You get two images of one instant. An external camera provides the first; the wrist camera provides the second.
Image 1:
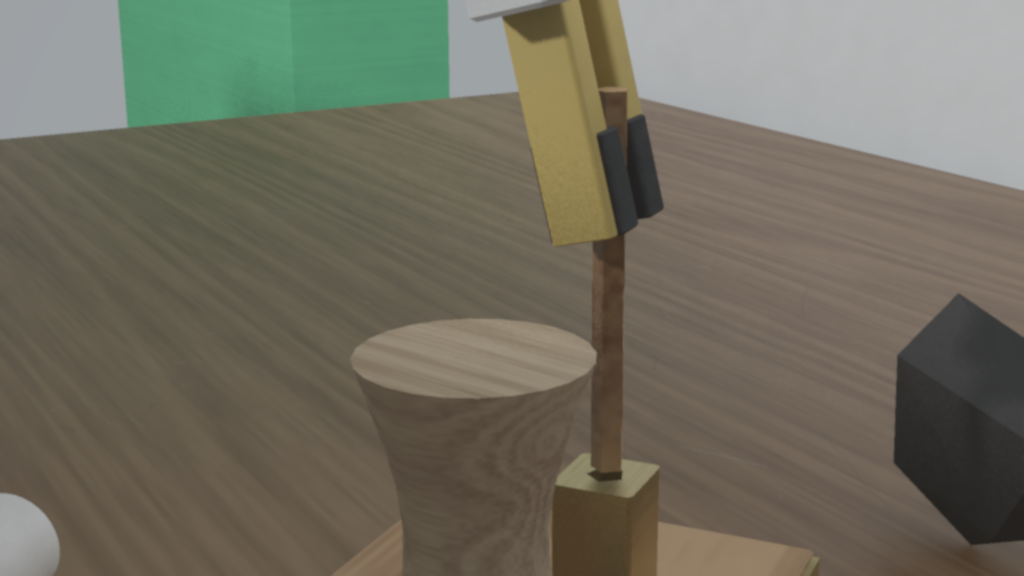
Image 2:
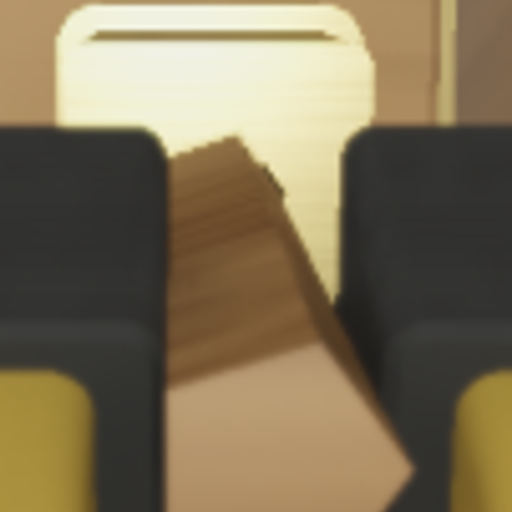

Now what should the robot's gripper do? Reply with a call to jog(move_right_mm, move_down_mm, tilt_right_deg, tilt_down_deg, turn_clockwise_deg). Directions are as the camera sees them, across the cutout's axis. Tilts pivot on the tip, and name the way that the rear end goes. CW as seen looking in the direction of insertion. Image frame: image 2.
jog(0.0, 0.3, 0, 0, 0)
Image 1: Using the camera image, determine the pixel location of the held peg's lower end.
[607, 466]
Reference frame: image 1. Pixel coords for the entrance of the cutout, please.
[606, 474]
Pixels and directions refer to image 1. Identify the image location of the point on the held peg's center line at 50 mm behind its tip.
[610, 246]
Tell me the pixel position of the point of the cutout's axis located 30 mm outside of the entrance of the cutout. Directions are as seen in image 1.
[607, 344]
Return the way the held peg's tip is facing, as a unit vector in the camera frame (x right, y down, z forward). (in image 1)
[0.01, 0.96, 0.28]
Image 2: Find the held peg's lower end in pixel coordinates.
[218, 191]
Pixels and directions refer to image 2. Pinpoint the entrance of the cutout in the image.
[217, 193]
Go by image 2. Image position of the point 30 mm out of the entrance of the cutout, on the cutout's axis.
[229, 248]
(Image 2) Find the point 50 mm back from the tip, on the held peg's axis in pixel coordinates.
[242, 303]
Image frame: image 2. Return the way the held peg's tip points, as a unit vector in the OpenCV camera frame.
[0.00, -0.17, 0.99]
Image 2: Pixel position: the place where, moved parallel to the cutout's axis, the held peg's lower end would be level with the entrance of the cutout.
[217, 188]
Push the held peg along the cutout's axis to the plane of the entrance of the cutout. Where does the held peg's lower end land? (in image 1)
[607, 474]
